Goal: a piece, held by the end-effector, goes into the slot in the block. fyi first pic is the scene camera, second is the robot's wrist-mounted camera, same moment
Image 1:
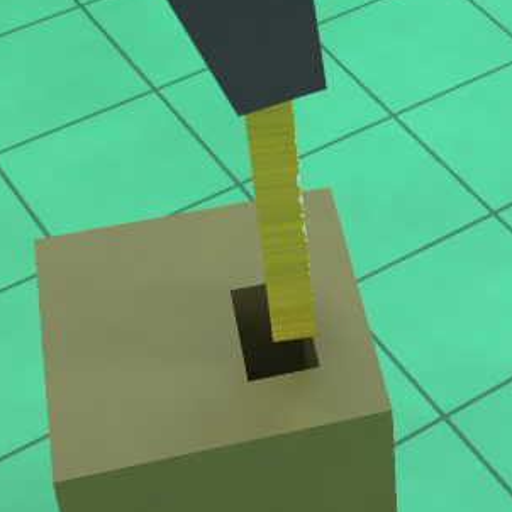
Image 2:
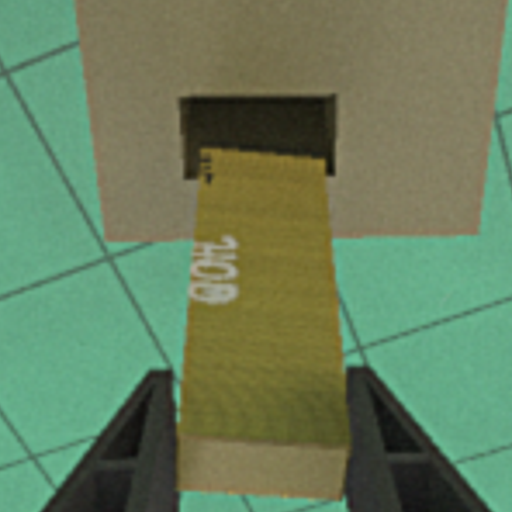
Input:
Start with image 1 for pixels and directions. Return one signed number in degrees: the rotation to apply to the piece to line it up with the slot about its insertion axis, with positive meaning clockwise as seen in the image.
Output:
-6
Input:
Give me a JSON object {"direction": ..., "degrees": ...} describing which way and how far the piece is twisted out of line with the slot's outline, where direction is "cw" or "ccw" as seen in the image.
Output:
{"direction": "cw", "degrees": 6}
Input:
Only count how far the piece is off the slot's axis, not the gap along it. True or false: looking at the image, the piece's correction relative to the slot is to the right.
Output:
False
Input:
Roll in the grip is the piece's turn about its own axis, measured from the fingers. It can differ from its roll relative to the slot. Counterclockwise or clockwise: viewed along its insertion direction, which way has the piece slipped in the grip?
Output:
It has slipped clockwise in the grip.
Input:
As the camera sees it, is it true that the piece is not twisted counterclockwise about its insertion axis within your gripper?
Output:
Yes
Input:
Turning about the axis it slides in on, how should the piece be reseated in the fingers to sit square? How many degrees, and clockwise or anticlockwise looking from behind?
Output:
6 degrees anticlockwise
